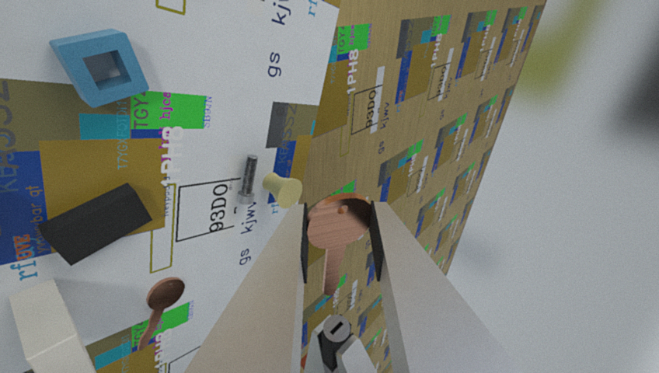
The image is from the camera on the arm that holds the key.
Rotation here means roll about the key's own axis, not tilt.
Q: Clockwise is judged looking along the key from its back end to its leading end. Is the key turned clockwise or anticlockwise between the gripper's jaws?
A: anticlockwise
